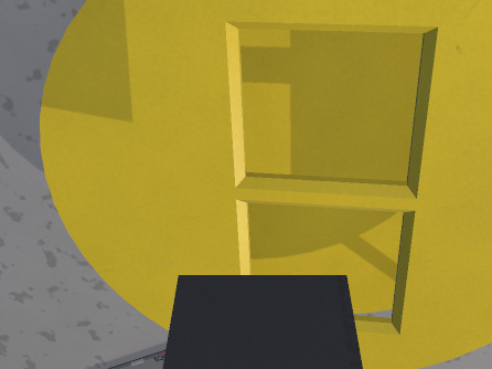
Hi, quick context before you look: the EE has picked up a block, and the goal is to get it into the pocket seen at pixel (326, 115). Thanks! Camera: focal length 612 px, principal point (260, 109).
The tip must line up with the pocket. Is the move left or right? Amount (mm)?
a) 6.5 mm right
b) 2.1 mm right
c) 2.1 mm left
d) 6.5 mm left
a
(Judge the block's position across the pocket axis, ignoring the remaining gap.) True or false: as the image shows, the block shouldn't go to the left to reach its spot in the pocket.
True
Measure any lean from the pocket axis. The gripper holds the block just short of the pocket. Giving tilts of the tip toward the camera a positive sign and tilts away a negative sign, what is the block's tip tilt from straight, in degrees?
-2°
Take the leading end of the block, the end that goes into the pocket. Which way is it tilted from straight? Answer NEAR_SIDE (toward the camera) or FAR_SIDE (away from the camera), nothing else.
FAR_SIDE
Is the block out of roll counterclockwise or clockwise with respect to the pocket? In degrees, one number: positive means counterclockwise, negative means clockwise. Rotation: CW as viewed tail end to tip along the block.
-1
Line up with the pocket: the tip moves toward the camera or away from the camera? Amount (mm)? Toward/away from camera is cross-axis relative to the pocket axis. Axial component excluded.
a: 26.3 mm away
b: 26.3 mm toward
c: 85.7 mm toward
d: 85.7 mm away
b
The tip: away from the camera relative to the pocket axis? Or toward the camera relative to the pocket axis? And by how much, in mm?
away, 26.3 mm
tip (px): (262, 334)
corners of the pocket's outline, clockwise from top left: (236, 31), (425, 36), (407, 190), (244, 181)
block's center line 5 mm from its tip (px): (262, 358)
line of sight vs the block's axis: 48°
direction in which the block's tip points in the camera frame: [0.00, -0.47, 0.88]
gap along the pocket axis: 31.5 mm
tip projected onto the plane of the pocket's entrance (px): (281, 215)
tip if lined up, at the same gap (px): (318, 222)
